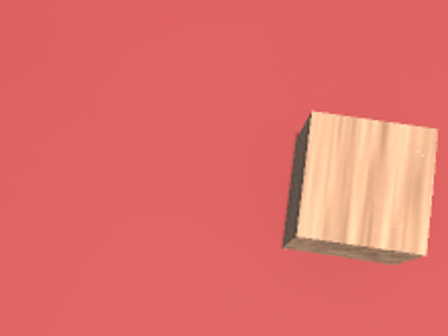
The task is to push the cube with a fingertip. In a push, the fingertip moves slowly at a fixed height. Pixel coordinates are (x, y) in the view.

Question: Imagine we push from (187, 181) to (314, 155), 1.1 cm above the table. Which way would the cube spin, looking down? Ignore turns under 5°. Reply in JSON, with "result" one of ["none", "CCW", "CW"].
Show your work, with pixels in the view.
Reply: In the view, it goes mostly right.
The center of mass is at (355, 192).
The push's line passes above the center of mass.
Pushing right, above the center of mass, turns it clockwise.
Answer: {"result": "CW"}
